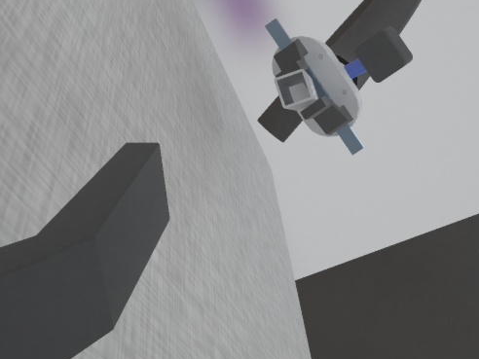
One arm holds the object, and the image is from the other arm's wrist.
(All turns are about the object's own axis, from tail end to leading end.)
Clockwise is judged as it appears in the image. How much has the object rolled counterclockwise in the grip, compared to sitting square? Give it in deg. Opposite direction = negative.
-15
